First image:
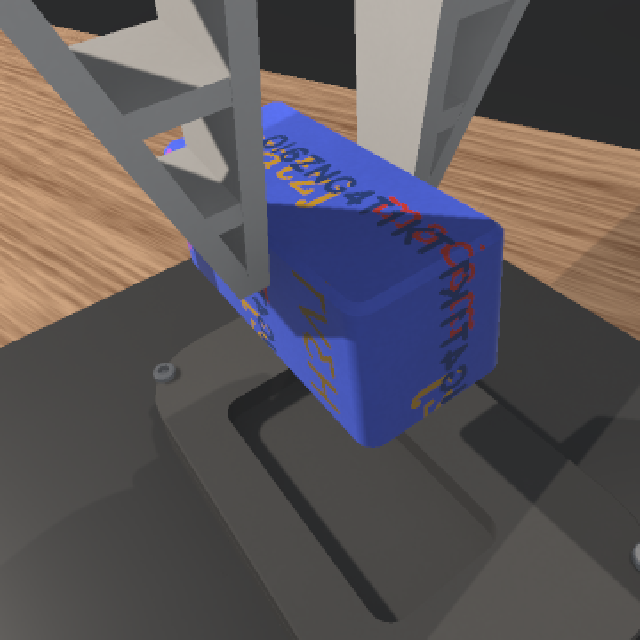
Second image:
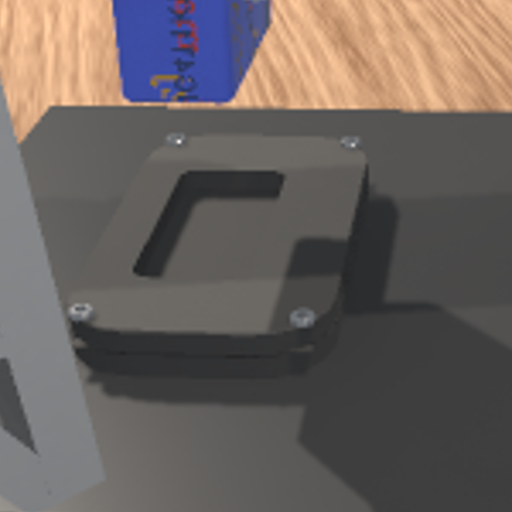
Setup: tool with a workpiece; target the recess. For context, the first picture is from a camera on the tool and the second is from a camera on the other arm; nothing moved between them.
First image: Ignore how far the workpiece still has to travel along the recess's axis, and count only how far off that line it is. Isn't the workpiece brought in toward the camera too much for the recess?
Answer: No
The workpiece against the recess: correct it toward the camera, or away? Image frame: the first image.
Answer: toward the camera
